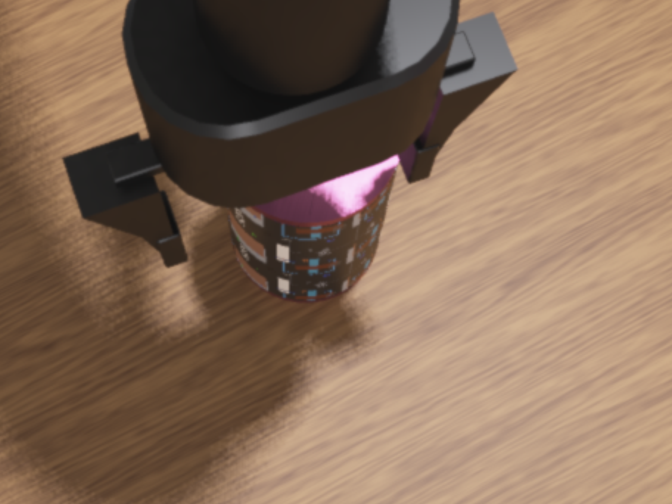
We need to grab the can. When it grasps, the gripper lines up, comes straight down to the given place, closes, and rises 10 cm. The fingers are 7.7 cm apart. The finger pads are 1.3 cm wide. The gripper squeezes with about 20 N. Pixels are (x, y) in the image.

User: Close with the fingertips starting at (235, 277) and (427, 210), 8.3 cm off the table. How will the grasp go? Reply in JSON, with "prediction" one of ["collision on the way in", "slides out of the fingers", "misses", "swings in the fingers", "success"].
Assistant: {"prediction": "slides out of the fingers"}
